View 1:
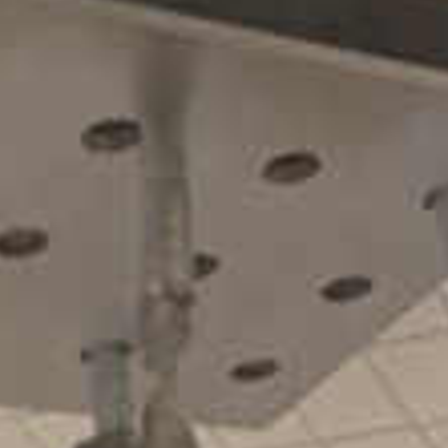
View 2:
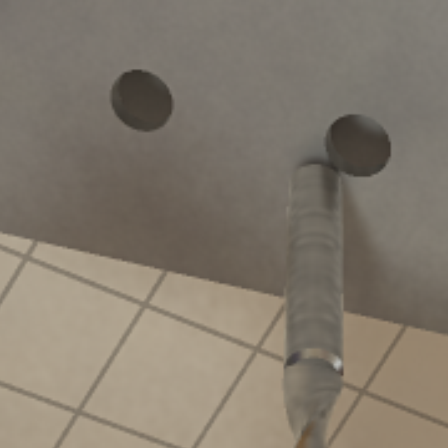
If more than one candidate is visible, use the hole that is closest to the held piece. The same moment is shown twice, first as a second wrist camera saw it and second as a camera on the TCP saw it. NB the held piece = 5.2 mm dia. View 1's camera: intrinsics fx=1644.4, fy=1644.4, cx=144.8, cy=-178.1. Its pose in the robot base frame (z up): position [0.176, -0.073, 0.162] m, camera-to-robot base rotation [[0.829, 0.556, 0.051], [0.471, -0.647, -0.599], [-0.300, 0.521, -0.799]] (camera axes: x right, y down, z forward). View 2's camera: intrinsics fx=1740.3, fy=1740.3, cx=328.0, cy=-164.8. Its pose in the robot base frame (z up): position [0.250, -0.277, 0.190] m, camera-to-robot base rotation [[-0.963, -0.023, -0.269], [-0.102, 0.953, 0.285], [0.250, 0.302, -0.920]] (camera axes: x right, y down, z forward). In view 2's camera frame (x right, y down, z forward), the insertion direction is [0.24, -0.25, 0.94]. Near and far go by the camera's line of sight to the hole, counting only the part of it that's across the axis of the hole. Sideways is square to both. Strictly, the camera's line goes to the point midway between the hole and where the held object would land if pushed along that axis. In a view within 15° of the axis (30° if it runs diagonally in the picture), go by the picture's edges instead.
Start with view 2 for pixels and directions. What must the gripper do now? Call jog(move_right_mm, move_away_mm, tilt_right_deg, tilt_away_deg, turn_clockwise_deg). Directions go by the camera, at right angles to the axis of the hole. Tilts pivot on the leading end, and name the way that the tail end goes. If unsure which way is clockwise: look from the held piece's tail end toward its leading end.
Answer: jog(1.9, -5.3, -18, -7, 0)
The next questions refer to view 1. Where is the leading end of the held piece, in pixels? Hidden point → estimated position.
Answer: x=163, y=126
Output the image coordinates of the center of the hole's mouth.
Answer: x=112, y=136
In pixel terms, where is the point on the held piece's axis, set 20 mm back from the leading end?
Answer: x=165, y=265
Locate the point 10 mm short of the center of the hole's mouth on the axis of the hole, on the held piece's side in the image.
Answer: x=124, y=221
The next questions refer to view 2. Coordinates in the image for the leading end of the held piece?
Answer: x=315, y=181
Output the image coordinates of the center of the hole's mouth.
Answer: x=357, y=145
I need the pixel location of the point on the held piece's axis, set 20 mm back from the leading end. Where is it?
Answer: x=313, y=329
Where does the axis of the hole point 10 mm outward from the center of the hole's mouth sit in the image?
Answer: x=333, y=191
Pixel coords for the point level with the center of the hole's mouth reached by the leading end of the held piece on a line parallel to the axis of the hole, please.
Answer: x=317, y=177
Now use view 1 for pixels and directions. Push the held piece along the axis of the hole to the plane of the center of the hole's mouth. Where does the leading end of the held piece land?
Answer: x=162, y=120
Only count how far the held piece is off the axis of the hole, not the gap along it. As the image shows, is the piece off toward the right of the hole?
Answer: Yes
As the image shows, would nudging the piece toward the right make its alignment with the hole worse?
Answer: Yes
